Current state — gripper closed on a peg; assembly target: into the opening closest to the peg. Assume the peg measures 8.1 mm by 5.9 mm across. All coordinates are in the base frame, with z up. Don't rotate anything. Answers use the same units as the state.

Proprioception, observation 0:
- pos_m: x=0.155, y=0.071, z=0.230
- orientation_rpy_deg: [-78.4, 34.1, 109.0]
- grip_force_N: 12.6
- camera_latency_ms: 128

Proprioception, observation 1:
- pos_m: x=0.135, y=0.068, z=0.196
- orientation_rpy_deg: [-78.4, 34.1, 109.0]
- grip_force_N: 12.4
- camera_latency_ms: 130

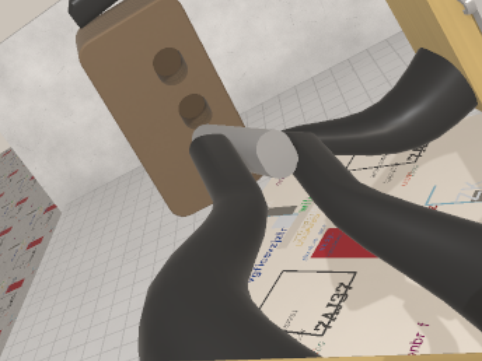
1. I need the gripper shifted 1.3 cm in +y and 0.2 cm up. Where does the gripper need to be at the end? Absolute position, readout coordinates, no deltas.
x=0.135, y=0.081, z=0.198
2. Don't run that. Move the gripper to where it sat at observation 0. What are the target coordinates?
x=0.155, y=0.071, z=0.230
